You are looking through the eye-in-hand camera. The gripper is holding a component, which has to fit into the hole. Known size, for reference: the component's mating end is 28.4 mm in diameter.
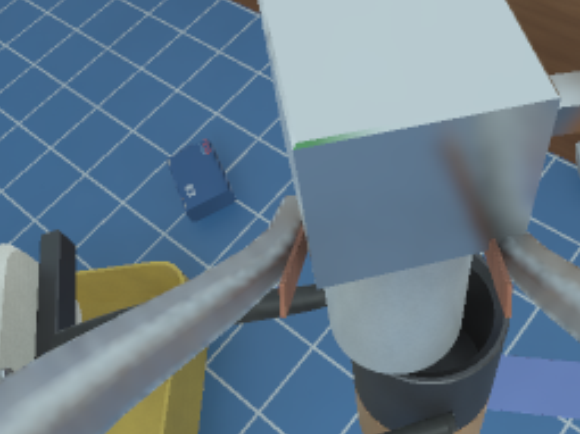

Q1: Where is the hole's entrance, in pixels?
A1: [428, 304]
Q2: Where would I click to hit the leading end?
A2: [395, 314]
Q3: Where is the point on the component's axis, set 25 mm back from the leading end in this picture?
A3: [395, 253]
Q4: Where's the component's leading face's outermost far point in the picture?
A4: [398, 265]
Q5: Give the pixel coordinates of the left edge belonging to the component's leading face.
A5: [338, 312]
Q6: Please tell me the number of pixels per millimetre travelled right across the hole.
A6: 4.6
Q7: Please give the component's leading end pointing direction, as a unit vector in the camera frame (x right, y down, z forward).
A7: [0.00, 0.61, 0.79]
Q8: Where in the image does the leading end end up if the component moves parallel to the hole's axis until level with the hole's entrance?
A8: [395, 315]
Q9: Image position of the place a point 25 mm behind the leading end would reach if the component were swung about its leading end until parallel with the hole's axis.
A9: [395, 253]
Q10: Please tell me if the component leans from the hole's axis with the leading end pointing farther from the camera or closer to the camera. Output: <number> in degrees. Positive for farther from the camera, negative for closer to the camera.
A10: 0
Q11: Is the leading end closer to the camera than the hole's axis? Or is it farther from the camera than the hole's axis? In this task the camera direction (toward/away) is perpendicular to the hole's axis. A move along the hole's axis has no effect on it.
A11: closer
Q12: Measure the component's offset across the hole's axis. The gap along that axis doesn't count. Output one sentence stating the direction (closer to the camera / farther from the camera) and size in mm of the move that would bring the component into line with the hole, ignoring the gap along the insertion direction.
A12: Move it 2.9 mm farther from the camera.
